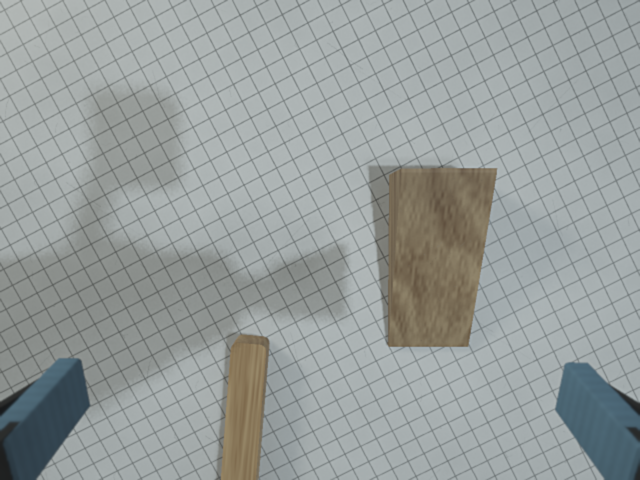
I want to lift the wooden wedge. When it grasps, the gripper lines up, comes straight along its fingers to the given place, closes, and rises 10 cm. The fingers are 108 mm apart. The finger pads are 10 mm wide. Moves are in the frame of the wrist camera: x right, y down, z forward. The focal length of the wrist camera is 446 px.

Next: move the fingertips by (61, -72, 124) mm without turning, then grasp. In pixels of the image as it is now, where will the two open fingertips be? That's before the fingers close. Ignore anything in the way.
(333, 162) and (546, 163)

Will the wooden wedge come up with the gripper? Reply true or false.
true

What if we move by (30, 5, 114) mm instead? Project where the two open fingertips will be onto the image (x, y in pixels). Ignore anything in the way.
(271, 317) and (494, 319)

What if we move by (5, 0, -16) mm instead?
(68, 408) and (628, 413)

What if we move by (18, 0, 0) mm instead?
(165, 382) and (636, 386)

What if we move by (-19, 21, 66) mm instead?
(128, 381) and (414, 384)

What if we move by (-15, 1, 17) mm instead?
(64, 366) and (467, 370)

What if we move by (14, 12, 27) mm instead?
(184, 393) and (558, 396)
